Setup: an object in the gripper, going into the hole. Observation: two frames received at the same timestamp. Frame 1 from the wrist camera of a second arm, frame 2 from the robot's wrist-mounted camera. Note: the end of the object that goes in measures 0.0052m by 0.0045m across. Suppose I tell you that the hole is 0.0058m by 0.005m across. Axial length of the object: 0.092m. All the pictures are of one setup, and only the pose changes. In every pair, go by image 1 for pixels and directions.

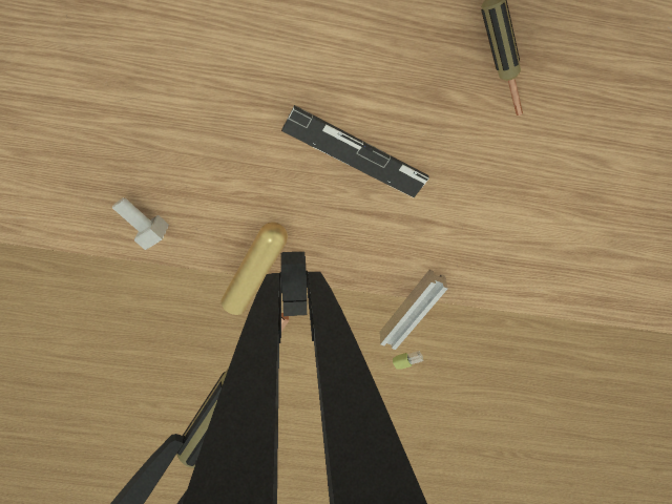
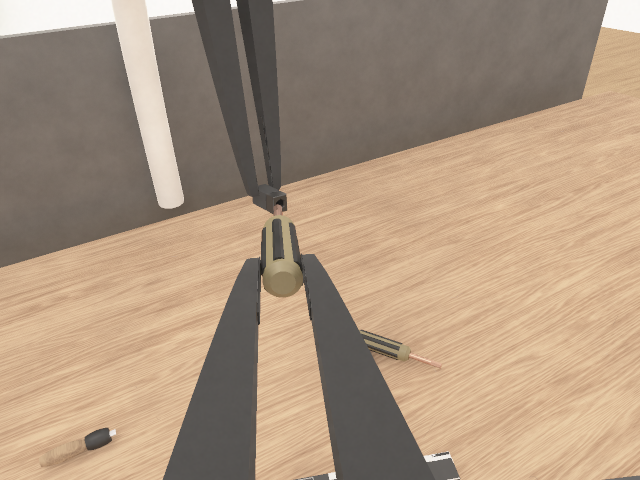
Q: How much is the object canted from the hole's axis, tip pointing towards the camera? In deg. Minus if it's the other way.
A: -3.2
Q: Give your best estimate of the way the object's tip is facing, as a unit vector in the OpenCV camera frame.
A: [0.52, -0.78, -0.36]

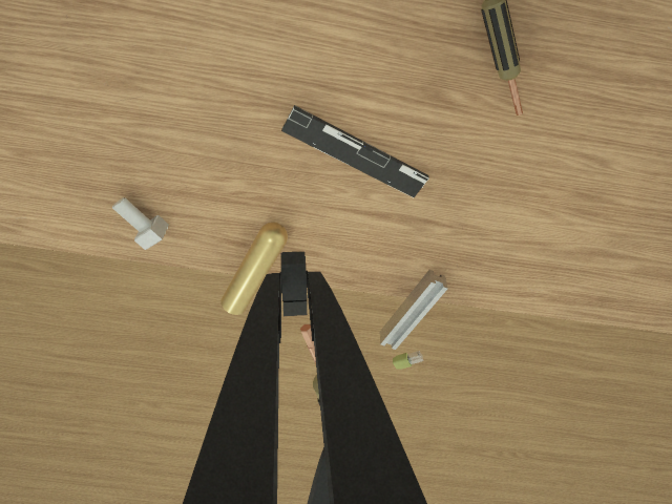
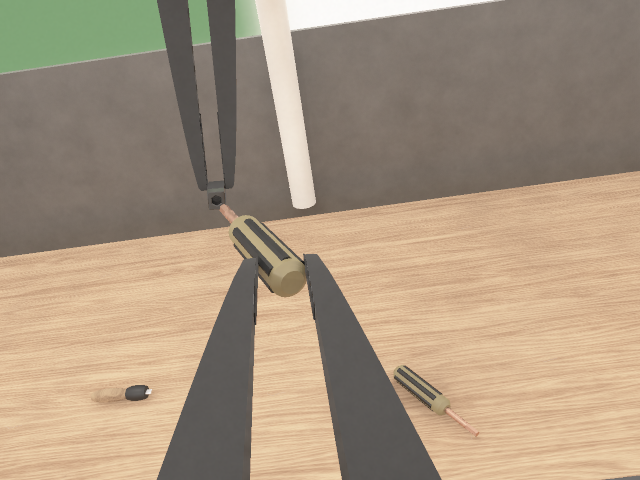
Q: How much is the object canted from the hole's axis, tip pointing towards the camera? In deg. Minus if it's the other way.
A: 2.5
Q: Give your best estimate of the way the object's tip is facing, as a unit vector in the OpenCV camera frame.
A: [-0.28, -0.78, -0.56]
